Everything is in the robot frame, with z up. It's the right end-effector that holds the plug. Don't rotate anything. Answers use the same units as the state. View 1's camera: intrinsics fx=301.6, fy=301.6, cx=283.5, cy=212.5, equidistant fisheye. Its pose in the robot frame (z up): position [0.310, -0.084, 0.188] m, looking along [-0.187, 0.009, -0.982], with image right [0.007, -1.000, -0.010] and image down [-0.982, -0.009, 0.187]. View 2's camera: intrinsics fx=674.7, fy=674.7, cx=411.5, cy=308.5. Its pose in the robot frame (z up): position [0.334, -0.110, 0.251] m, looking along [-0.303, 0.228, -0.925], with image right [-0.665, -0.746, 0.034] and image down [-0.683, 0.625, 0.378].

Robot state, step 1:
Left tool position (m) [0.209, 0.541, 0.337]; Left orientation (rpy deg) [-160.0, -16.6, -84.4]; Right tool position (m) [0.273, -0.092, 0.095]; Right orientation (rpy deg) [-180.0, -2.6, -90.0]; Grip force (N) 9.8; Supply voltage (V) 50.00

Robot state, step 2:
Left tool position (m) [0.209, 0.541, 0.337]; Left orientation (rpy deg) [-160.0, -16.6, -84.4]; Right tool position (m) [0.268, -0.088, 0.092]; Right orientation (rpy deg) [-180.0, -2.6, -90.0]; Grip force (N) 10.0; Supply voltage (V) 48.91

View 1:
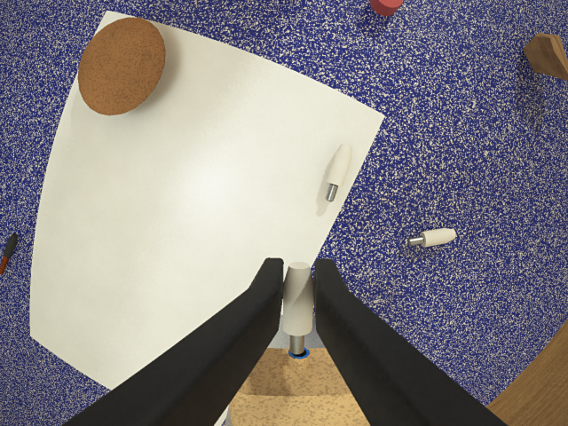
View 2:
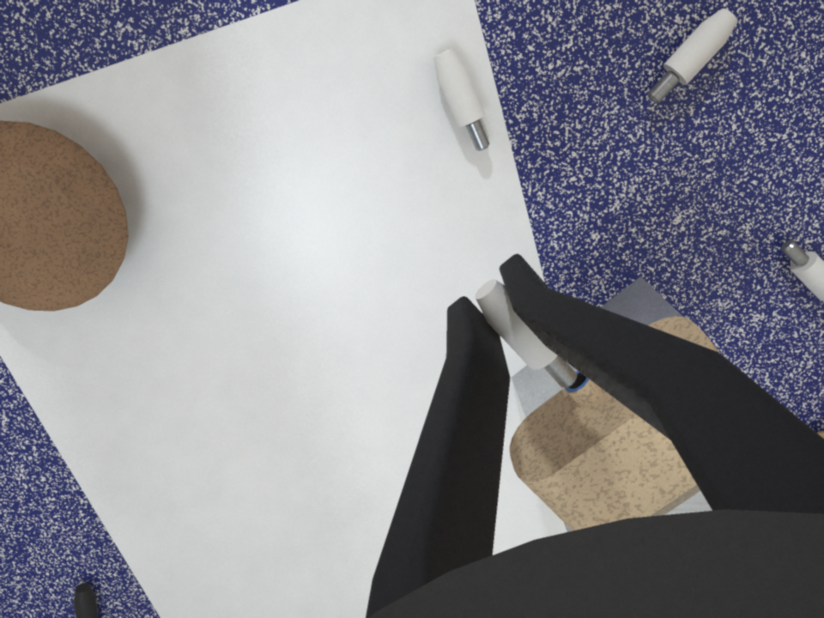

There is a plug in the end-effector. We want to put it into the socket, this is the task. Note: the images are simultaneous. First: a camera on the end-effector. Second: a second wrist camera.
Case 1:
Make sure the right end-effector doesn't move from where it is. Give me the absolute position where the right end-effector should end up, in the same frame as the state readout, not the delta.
[0.268, -0.088, 0.092]
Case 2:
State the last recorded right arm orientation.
[-180.0, -2.6, -90.0]
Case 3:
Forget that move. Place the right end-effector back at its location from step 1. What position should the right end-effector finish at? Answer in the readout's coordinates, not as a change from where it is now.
[0.273, -0.092, 0.095]
